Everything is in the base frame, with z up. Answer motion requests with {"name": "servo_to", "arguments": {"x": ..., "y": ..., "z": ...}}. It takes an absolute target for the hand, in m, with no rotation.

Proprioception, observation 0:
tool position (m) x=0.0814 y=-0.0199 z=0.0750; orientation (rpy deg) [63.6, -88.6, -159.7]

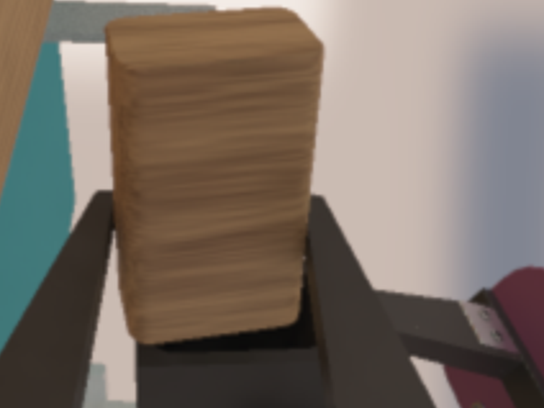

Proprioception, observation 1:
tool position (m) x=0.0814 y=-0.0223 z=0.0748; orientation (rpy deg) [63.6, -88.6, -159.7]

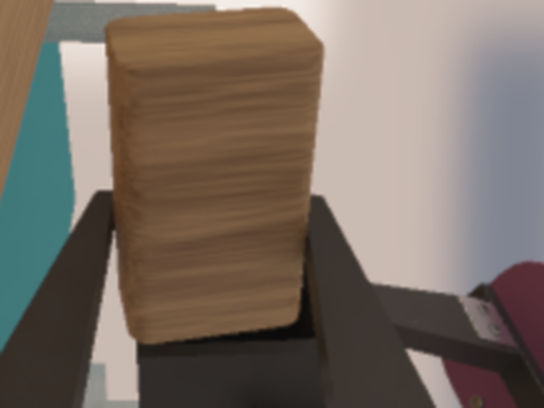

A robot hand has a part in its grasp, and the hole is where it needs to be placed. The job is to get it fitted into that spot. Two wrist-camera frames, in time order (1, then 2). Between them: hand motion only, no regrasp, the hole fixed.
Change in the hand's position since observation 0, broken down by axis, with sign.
x=0.0000 y=-0.0024 z=-0.0002
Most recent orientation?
[63.6, -88.6, -159.7]
